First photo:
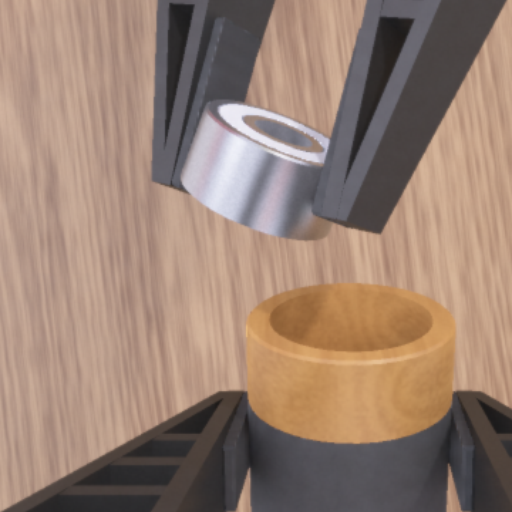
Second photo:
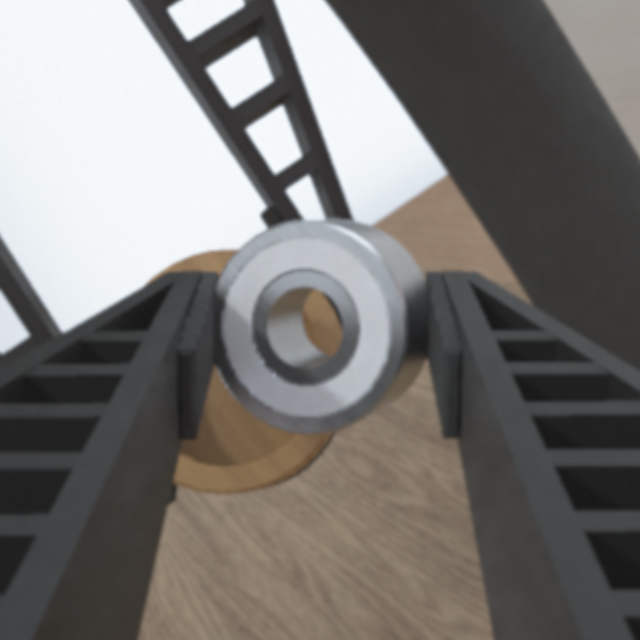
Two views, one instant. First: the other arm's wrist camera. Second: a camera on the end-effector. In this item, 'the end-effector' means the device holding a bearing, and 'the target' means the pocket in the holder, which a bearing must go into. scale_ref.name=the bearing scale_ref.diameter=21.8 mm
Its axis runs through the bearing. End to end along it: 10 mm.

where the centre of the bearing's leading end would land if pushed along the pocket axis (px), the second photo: (337, 333)

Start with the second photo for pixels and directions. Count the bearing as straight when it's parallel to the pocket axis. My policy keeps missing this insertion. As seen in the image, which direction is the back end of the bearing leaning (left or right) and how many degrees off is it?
Left, 19 degrees

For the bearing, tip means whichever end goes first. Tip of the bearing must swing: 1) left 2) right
1
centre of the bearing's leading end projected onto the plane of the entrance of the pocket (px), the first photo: (258, 305)

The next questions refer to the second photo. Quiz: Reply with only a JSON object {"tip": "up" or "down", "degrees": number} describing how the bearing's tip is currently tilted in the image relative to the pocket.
{"tip": "up", "degrees": 11}

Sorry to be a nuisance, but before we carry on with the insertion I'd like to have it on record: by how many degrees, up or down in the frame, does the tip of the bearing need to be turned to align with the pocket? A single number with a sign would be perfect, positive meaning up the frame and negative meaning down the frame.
-11°
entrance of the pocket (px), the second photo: (226, 368)

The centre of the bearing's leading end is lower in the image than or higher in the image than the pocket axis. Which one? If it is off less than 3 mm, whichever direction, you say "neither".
higher

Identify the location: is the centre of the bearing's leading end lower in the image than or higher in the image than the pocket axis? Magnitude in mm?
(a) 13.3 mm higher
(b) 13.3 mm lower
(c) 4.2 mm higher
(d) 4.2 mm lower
c
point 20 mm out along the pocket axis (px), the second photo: (211, 353)
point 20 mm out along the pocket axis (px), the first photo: (353, 177)
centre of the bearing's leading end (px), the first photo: (256, 201)
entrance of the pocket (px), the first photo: (351, 318)
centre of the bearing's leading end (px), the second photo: (337, 318)
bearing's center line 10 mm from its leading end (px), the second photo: (306, 326)
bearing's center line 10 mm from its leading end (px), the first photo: (282, 135)

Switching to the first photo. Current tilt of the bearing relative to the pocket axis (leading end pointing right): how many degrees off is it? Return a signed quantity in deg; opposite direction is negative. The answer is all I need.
-22

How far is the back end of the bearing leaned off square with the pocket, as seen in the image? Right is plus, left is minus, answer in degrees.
22°
